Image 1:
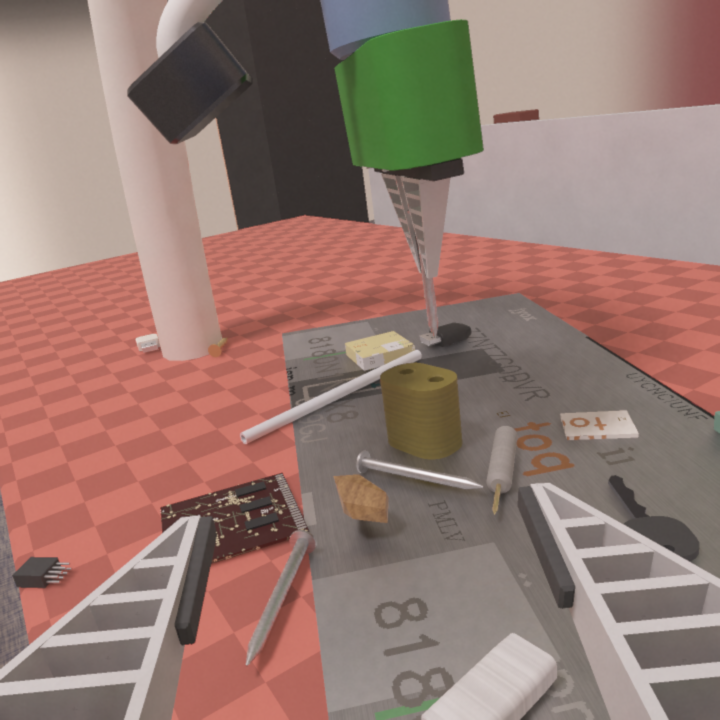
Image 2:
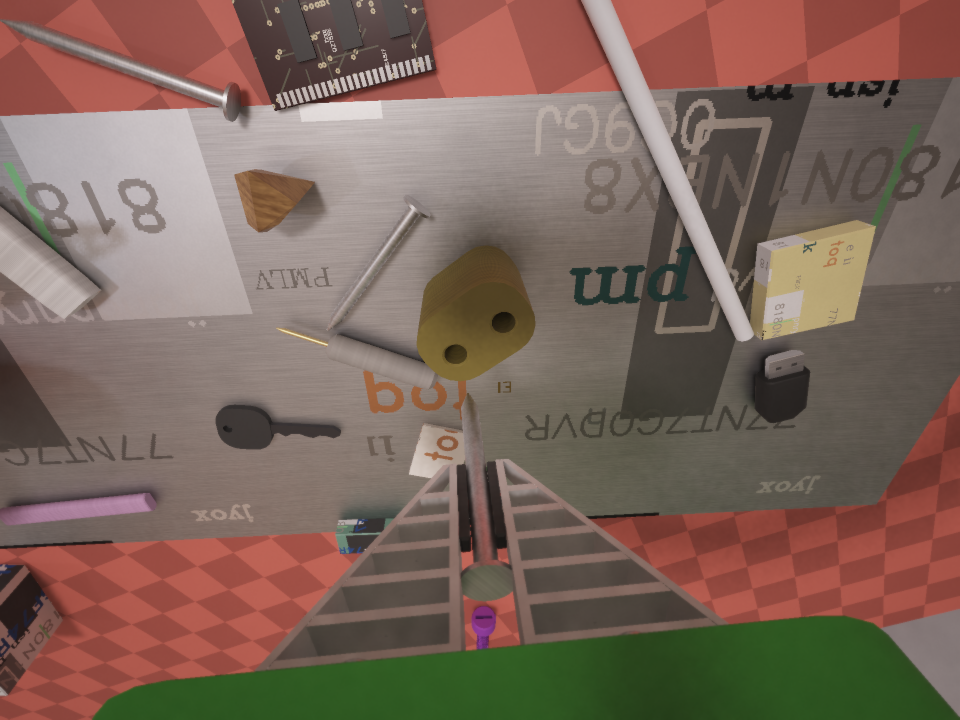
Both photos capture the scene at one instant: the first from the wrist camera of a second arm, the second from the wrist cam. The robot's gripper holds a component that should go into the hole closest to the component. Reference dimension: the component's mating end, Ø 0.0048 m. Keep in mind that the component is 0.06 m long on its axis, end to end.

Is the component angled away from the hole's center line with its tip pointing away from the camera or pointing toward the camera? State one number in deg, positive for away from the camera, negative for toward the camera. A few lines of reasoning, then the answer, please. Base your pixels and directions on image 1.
Tip at (435, 338)
20 mm back along its center line: (430, 297)
If it were straight, that would be at (431, 297)
The difference has a component of 0.3 px away from the camera
At about 0.61 px/mm, that's 0.3 / 0.61 = 0.5 mm
Its tail end leans asin(0.5 / 20) = 1° that way, so its tip points toward the camera
Answer: -1
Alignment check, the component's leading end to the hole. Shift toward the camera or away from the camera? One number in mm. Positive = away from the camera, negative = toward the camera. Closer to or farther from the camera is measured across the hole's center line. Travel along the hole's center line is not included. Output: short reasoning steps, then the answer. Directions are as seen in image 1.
Image 1: tip at (435, 338), hole at (436, 378)
Image 2: tip at (468, 393), hole at (455, 355)
Let g be the gap along the axis, d the offset away from image 1's camera, and s the offset to the right in image 1
s ≈ 1.3 mm
In image 1 it looks 18.7 mm out along the axis: 0.92 g + 0.4 d = 18.7
In image 2 it looks 3.5 mm across the axis (right is positive): 0.98 d - 0.18 s = 3.5
Solving: g = 18.7 mm, d = 3.8 mm
Answer: -3.8
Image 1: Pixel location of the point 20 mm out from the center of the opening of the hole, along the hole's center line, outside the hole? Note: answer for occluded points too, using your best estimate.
(432, 338)
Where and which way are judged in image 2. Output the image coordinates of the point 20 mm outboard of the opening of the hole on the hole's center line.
(456, 391)
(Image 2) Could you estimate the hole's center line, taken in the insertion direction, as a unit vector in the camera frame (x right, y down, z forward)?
[-0.03, -0.53, 0.85]
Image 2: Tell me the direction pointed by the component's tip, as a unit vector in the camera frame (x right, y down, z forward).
[-0.07, -0.51, 0.86]
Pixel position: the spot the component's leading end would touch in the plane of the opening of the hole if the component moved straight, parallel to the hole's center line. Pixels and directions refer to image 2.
(466, 360)
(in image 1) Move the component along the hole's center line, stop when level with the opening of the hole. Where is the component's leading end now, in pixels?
(438, 374)
